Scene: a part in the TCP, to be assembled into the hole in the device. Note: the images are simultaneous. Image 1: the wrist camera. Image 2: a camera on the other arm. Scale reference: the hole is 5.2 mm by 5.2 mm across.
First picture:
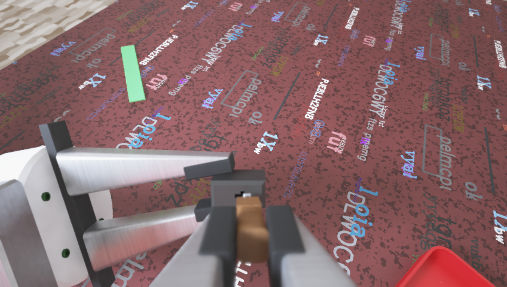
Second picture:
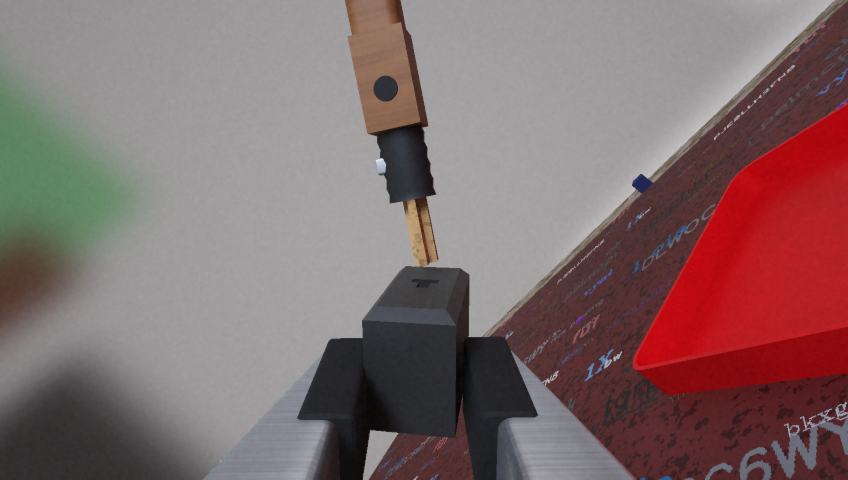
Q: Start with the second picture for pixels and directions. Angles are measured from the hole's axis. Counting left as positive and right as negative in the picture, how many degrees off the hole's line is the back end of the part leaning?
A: 11°
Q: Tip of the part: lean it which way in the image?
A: Left
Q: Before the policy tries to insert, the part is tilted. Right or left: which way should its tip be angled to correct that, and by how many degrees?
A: Left, 11 degrees
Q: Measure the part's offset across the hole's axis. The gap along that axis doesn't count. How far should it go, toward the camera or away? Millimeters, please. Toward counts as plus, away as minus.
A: +3.5 mm
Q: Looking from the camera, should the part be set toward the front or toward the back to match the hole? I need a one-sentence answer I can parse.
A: It should be set toward the front.
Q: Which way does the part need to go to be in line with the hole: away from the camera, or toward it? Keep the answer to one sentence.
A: It needs to go toward the camera.
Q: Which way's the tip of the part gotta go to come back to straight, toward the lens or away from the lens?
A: Away
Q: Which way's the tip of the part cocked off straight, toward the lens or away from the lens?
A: Toward
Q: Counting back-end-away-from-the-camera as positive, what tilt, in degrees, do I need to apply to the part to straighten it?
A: -6 degrees
